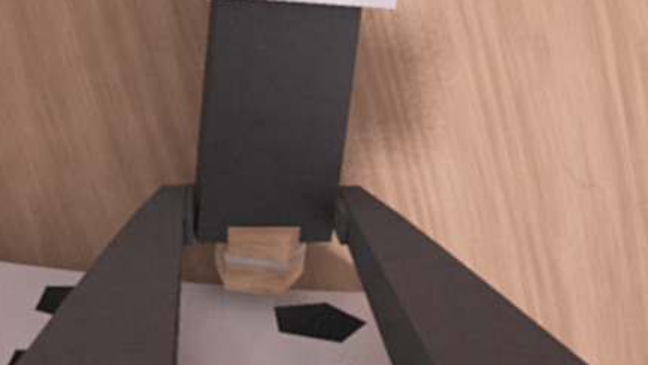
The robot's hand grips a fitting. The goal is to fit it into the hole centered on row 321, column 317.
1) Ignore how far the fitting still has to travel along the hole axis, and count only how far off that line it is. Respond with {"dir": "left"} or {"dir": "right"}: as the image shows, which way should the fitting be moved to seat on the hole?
{"dir": "right"}

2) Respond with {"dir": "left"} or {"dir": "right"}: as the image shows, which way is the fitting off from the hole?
{"dir": "left"}

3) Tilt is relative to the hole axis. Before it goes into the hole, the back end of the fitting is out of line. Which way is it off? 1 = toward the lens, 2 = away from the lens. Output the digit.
1

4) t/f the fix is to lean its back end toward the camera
false

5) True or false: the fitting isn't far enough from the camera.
False

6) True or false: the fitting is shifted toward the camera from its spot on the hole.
False

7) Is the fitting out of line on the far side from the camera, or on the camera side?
On the far side from the camera, 9 mm.

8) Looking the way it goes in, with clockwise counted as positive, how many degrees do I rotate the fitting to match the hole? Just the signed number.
+9.0

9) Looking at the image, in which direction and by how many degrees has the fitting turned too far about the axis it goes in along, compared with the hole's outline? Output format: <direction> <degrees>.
counterclockwise 9.0
